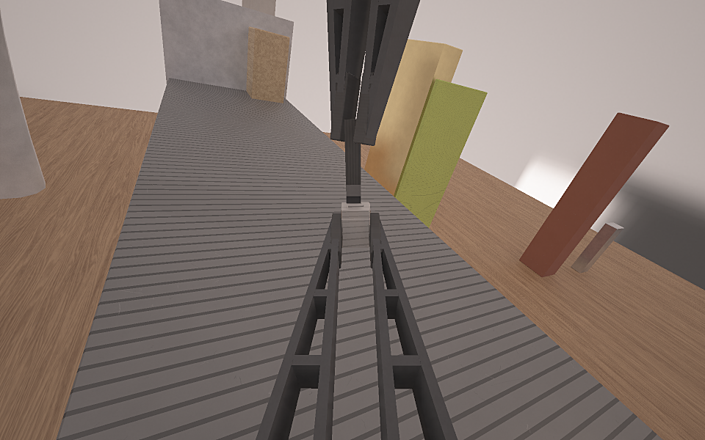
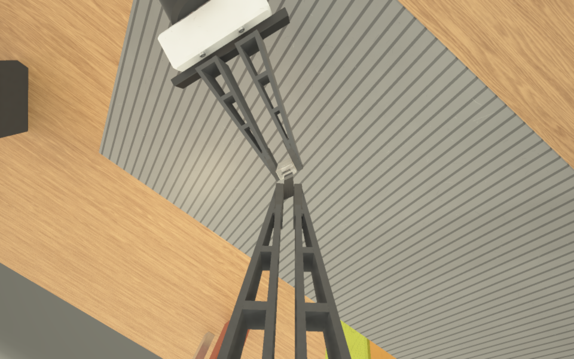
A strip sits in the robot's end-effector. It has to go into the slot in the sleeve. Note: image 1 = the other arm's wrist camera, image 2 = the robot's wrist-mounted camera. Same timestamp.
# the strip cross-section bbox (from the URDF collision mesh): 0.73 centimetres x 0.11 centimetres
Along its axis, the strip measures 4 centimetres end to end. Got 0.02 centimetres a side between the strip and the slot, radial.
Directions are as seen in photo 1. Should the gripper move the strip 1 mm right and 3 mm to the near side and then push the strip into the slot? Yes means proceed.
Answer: No. Swing the strip's back end 4° to the near side, pivoting on its leading end. Then make that move, and guide it straight in.
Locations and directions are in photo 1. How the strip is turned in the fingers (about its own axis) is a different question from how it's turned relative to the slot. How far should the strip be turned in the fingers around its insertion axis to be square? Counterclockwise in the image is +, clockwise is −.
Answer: -28°
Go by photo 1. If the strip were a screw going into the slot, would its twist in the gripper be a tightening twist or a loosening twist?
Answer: It would be a loosening twist of 28 degrees.
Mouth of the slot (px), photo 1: (355, 205)
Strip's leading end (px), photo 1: (353, 203)
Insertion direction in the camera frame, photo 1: [0.01, 0.83, 0.55]
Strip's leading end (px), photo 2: (288, 174)
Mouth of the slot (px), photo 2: (286, 172)
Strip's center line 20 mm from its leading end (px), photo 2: (288, 184)
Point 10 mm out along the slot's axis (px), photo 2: (285, 176)
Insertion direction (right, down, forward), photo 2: [0.04, -0.34, 0.94]
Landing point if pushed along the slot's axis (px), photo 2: (288, 174)
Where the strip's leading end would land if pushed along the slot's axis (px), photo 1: (353, 203)
